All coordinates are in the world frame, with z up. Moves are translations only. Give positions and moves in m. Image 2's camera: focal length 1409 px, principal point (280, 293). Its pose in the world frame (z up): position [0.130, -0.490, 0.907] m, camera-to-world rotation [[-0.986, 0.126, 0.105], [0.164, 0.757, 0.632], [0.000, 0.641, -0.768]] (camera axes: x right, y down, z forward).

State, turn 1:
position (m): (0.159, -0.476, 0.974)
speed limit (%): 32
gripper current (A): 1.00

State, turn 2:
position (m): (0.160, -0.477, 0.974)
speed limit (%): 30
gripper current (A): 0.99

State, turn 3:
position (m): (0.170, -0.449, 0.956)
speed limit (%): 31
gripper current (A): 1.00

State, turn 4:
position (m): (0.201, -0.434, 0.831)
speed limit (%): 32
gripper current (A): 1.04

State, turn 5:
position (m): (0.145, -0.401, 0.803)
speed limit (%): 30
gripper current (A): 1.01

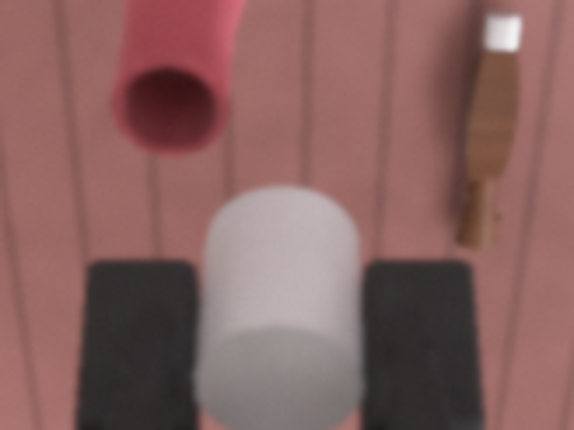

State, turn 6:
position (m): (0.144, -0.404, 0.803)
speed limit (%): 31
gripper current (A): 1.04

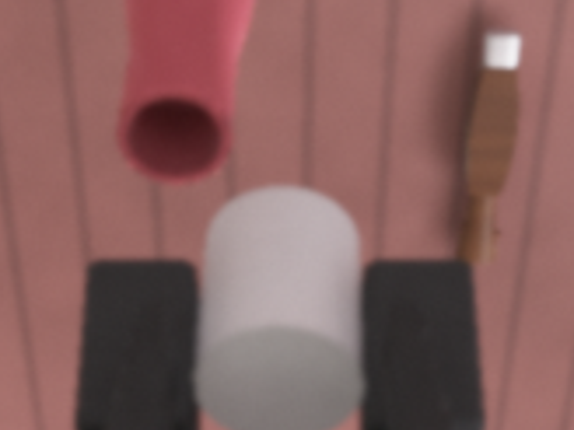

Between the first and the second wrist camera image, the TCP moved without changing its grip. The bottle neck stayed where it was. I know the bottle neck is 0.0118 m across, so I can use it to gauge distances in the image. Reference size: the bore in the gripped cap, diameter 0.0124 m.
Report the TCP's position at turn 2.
(0.160, -0.477, 0.974)
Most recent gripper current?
1.04 A
